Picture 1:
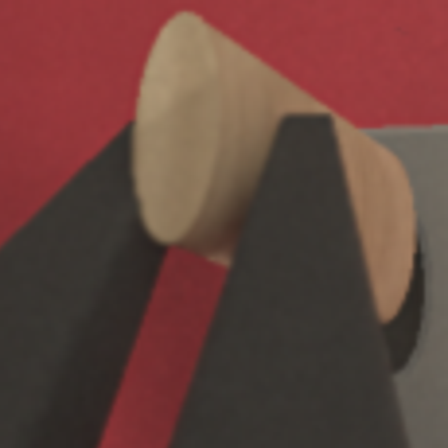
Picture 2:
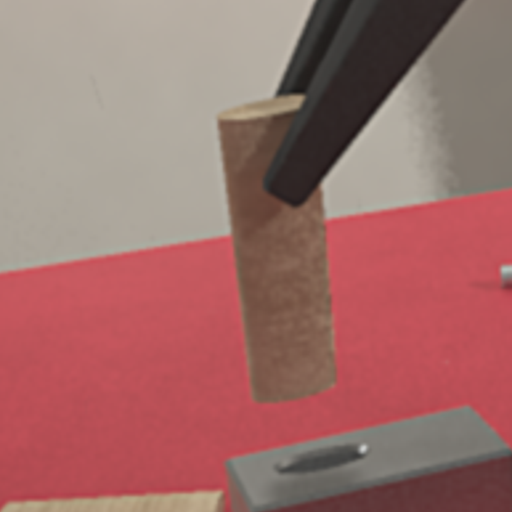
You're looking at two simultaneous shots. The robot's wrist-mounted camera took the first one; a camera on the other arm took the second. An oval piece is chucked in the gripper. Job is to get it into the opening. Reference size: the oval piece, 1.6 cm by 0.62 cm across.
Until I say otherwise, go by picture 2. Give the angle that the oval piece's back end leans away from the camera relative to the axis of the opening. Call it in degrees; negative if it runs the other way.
-10

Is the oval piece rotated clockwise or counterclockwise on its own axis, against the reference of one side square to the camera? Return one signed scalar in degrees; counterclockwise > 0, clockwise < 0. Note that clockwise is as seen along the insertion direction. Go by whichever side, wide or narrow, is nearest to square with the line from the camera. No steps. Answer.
13

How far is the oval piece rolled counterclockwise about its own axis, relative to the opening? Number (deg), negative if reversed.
0

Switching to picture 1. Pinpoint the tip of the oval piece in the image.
(384, 235)

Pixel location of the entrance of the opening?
(390, 288)

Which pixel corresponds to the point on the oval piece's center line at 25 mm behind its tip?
(302, 191)

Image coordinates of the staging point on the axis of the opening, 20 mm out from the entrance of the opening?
(369, 263)

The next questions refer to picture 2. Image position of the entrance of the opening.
(321, 459)

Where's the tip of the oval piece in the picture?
(294, 389)

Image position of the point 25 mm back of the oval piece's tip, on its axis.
(282, 265)

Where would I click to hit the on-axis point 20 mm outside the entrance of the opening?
(310, 358)

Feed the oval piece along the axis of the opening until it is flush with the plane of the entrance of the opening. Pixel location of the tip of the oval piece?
(303, 461)

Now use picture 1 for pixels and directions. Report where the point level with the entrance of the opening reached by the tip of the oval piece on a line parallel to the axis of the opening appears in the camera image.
(398, 254)
